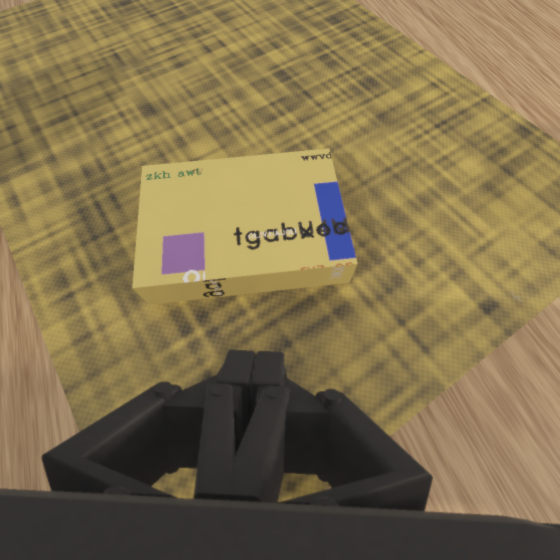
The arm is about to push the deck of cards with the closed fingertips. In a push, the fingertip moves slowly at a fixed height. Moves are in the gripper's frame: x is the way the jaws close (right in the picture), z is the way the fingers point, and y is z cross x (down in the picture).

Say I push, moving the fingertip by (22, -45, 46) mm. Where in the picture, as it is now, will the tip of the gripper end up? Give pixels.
(320, 226)

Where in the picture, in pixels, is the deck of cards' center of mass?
(243, 222)

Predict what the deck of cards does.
It slides, and turns counterclockwise by about 30° (seen from above).

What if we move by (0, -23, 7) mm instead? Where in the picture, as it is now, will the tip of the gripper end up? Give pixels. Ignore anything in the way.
(258, 310)

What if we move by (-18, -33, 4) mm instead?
(201, 284)

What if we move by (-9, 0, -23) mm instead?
(214, 431)

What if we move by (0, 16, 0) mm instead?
(256, 419)

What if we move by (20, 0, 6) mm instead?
(314, 373)
